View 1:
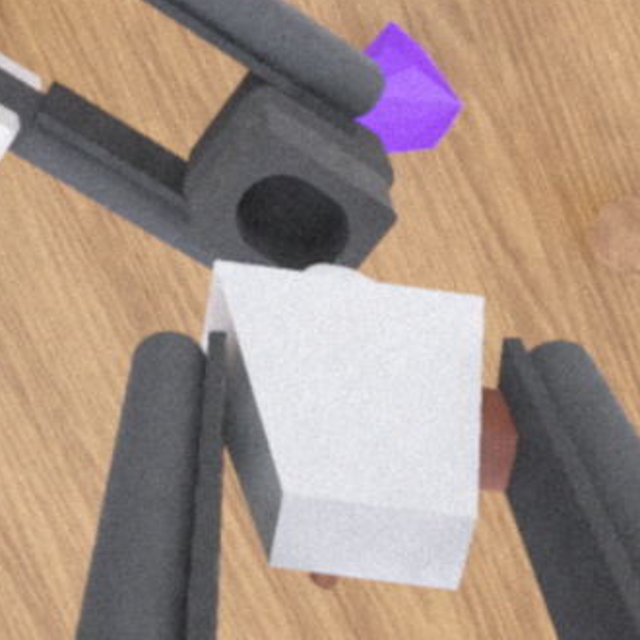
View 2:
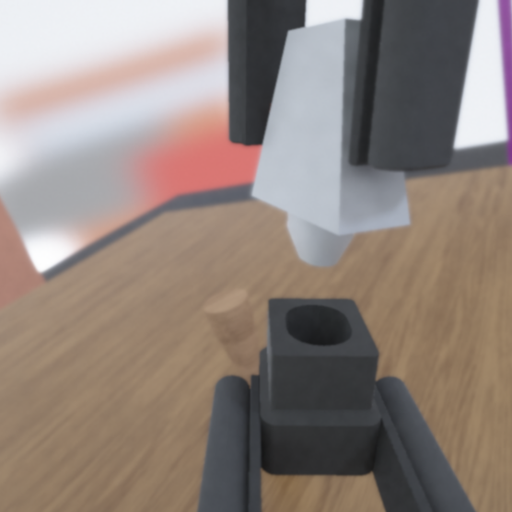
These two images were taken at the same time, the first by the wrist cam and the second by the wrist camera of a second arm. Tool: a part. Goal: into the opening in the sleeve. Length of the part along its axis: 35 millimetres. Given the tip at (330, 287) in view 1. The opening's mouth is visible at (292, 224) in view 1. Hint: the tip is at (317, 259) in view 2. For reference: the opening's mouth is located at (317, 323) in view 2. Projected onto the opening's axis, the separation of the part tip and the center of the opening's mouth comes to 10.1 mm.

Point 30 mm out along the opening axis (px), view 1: (308, 380)
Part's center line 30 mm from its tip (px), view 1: (363, 488)
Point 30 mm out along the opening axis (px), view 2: (330, 141)
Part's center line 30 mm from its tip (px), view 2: (330, 68)
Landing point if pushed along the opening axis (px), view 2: (314, 311)
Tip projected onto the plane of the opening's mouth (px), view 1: (323, 244)
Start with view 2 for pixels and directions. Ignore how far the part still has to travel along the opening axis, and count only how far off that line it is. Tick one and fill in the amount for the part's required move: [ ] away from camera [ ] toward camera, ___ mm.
Toward camera, 4.5 mm
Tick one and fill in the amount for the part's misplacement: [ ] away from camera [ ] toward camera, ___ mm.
Away from camera, 4.5 mm
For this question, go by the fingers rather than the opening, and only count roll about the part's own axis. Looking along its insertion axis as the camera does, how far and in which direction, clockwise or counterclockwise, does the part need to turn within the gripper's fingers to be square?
It needs to turn 7° counterclockwise in the fingers.
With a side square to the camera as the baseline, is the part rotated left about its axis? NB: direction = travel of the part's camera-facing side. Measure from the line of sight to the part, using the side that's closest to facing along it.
No
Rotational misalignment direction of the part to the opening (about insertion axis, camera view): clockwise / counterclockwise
counterclockwise
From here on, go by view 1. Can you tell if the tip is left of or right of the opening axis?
Right
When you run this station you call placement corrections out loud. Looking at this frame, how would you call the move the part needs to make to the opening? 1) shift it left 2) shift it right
1
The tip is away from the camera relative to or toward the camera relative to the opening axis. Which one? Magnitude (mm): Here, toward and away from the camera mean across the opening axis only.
Away, 3.1 mm
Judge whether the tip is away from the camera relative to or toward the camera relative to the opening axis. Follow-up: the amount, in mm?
Away, 3.1 mm
